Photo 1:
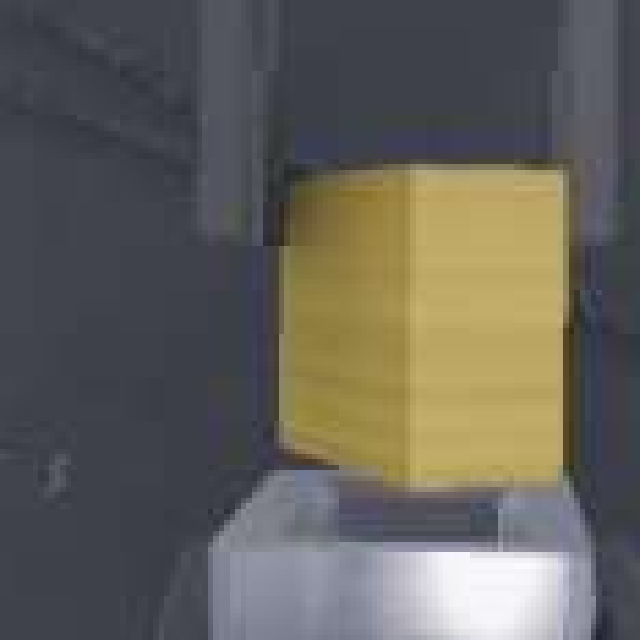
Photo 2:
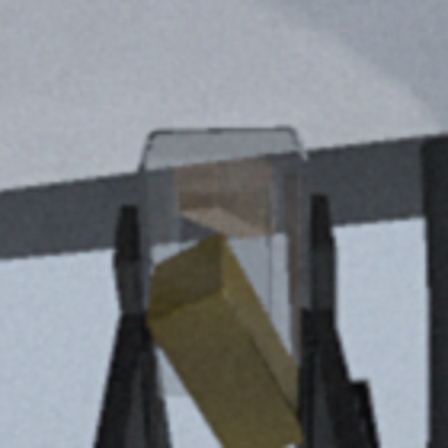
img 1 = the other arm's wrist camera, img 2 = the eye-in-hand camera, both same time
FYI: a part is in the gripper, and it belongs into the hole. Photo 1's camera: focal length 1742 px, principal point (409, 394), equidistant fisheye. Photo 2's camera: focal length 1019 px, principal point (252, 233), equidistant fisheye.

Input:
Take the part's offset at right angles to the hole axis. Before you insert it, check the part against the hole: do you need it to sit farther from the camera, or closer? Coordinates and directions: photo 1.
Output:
Farther
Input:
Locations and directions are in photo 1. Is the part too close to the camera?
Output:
Yes.
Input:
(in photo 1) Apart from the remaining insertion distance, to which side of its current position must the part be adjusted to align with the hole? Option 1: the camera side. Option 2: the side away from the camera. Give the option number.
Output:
2
